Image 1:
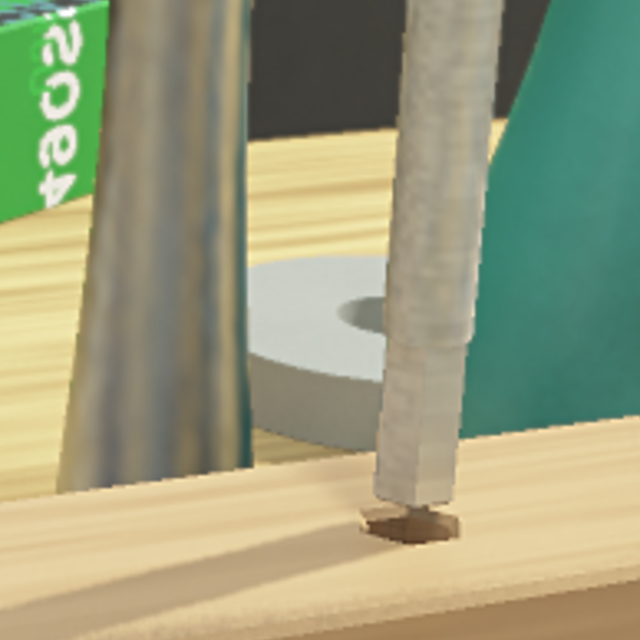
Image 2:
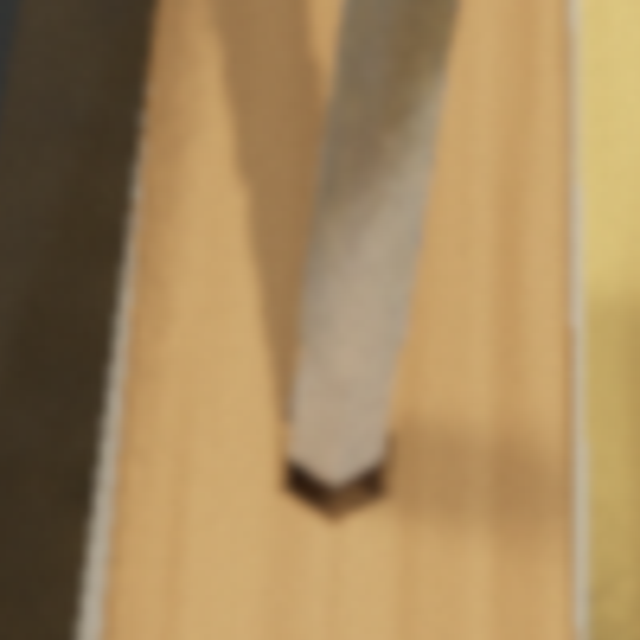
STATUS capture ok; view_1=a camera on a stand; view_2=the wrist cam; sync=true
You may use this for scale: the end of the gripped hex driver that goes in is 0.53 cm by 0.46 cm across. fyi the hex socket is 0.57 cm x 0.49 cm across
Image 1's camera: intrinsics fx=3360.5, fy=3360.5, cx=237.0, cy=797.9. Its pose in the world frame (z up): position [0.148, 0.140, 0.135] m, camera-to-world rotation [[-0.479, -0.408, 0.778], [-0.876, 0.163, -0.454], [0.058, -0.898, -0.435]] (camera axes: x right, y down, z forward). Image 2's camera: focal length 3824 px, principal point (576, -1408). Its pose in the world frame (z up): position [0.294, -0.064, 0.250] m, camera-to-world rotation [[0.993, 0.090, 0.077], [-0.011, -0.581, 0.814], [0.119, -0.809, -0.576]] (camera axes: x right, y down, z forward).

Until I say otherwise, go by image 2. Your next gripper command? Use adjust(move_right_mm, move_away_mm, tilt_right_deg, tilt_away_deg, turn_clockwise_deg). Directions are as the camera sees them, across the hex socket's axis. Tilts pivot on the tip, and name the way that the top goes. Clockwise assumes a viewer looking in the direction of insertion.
adjust(0.2, 0.0, 0, 0, 0)
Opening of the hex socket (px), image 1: (409, 524)
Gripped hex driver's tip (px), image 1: (413, 495)
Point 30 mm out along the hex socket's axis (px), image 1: (452, 19)
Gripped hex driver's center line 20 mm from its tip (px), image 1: (441, 163)
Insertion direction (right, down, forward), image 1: [-0.06, 0.90, 0.44]
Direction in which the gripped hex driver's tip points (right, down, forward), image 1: [-0.06, 0.90, 0.44]
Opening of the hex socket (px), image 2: (335, 456)
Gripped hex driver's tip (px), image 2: (335, 436)
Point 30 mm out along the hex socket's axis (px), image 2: (389, 108)
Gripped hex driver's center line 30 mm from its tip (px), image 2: (388, 82)
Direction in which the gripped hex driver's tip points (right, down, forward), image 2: [-0.12, 0.81, 0.57]
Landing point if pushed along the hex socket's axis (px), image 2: (332, 456)
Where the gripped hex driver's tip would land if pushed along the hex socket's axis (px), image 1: (410, 525)
